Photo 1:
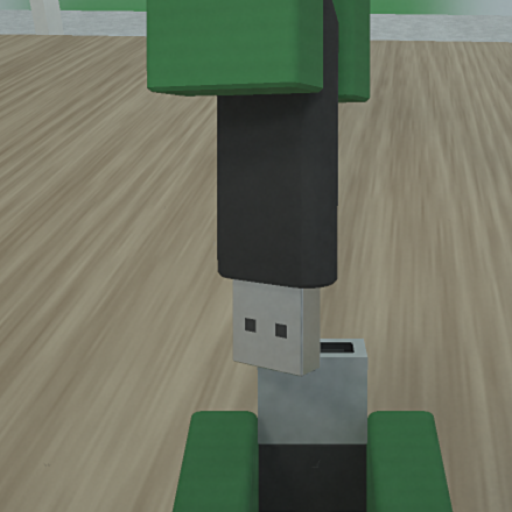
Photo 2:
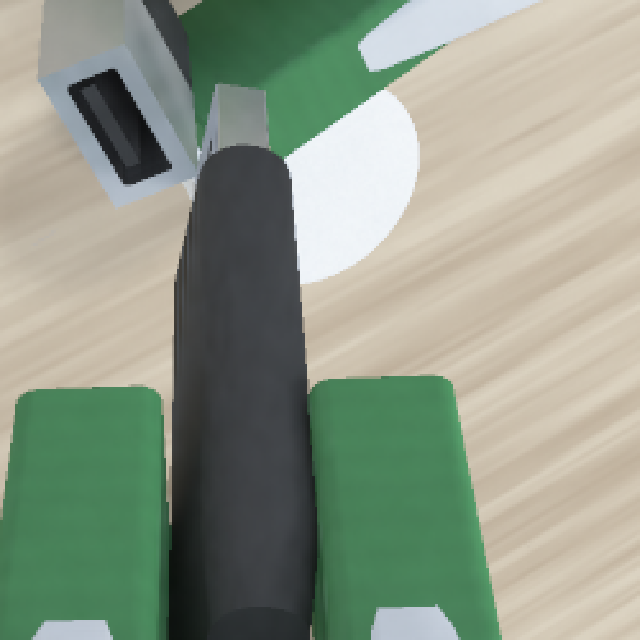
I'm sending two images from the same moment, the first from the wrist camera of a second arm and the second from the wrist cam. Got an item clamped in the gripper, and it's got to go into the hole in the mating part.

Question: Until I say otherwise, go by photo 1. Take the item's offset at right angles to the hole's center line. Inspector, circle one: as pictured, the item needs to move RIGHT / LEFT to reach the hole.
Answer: Right

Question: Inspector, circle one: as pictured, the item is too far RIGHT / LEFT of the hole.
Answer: Left

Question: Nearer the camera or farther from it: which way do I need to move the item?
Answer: Farther from it.

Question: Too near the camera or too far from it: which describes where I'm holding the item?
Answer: Too near the camera.

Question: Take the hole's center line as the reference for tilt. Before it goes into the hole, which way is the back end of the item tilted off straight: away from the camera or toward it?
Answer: The back end is tilted 3° away from the camera.
